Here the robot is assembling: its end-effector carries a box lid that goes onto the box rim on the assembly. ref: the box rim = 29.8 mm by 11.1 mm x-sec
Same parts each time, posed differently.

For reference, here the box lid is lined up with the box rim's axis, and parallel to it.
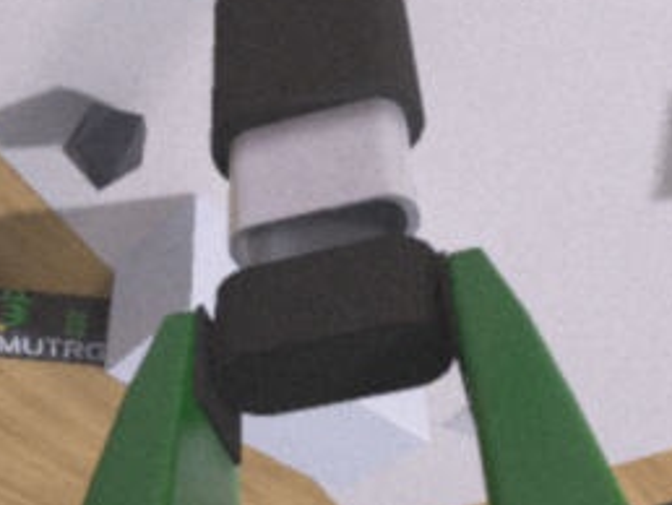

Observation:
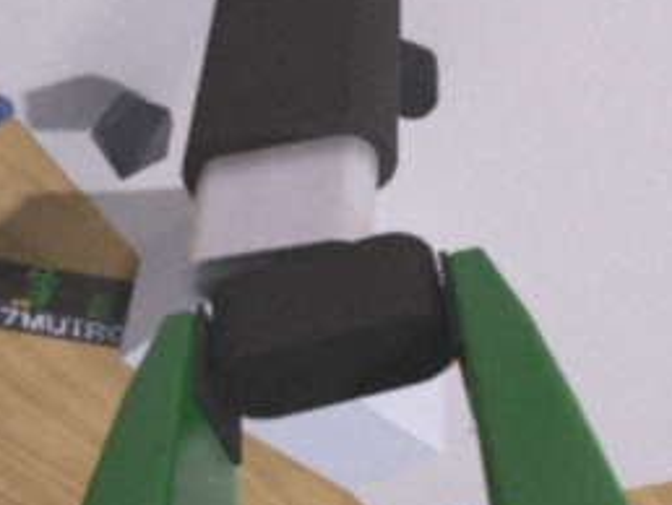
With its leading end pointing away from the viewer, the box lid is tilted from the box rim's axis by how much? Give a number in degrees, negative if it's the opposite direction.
3
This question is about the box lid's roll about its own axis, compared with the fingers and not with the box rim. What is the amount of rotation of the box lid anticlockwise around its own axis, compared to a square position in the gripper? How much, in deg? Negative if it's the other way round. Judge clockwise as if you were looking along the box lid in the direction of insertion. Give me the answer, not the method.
0
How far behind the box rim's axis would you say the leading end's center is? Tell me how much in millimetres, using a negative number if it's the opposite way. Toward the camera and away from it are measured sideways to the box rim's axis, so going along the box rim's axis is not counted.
-2.6

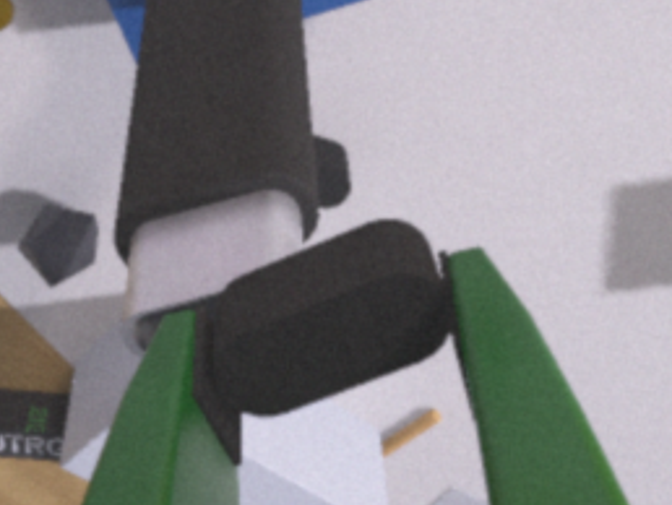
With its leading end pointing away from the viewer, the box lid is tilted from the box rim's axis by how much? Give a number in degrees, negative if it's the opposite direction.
11
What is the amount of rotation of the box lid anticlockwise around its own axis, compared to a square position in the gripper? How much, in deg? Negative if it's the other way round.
8
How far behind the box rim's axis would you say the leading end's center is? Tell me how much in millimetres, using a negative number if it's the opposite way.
-9.0

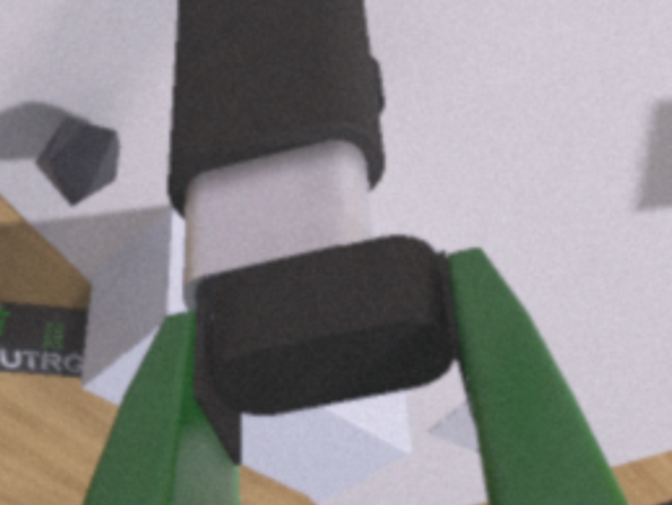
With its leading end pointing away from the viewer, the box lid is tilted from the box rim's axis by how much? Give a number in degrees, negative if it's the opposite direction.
1
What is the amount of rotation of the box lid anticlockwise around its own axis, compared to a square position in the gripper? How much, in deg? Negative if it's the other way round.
0
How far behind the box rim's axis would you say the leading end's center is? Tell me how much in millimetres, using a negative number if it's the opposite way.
-1.7

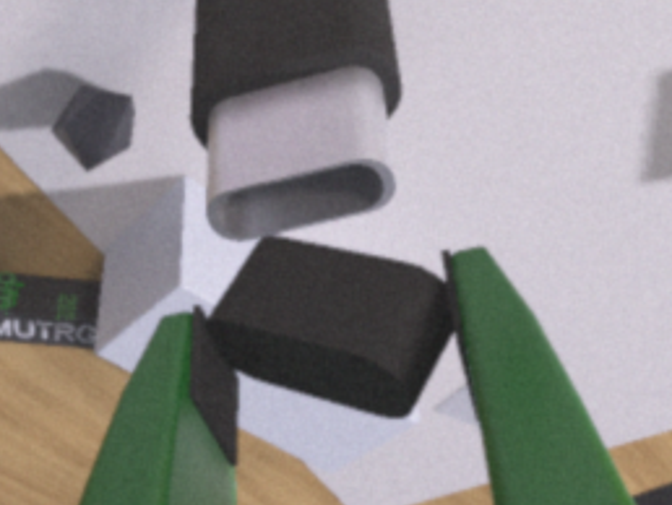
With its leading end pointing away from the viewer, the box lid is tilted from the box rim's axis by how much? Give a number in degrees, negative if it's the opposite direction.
-8
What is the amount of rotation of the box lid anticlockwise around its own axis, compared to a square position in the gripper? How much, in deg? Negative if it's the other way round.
0
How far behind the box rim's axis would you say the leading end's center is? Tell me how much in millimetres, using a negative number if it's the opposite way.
1.4

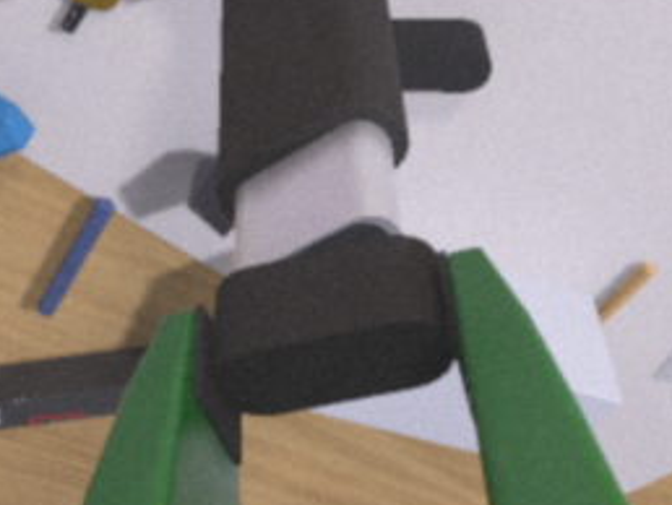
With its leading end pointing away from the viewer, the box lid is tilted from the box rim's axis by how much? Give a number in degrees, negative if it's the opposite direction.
0
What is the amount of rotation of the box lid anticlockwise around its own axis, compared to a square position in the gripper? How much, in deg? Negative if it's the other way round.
0
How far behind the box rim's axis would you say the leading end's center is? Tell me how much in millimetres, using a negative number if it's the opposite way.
-8.0

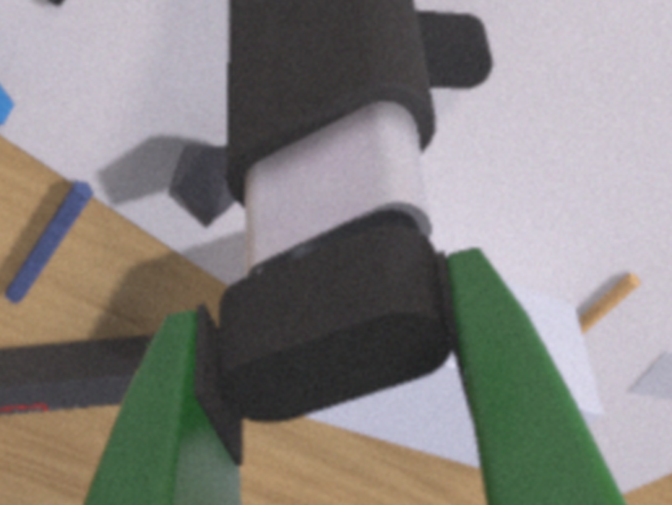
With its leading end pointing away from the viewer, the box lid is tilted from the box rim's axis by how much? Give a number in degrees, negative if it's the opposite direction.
0
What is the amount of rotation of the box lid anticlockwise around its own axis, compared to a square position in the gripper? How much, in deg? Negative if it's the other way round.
11
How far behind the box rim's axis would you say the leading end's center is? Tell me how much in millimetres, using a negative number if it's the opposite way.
1.0

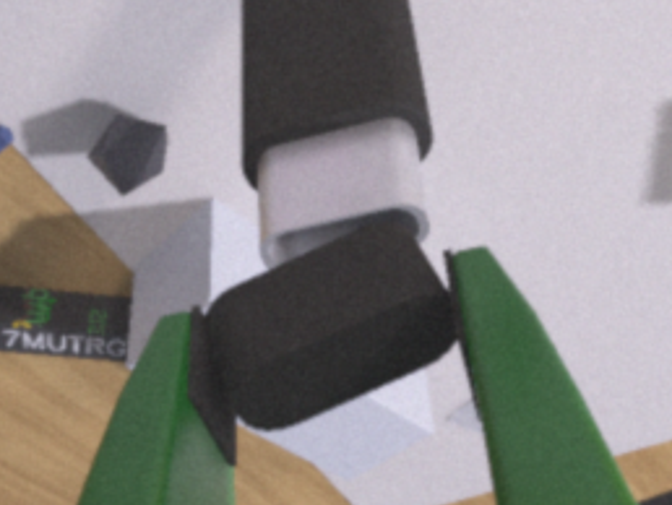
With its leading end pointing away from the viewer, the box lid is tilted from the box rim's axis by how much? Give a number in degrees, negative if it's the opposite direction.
3
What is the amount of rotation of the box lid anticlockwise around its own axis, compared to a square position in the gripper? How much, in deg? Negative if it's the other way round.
0
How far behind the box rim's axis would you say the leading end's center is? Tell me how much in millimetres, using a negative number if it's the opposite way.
-15.4
